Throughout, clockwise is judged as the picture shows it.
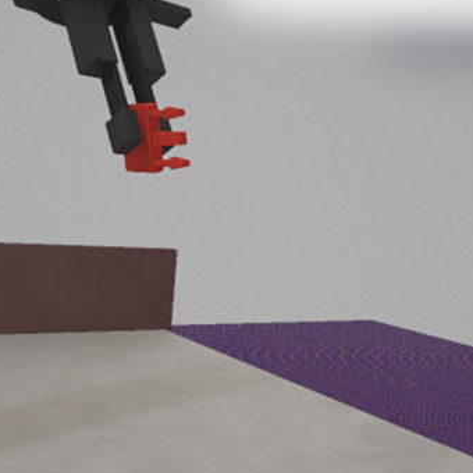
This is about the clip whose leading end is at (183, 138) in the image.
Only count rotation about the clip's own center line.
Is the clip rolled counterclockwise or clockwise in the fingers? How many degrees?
14° counterclockwise
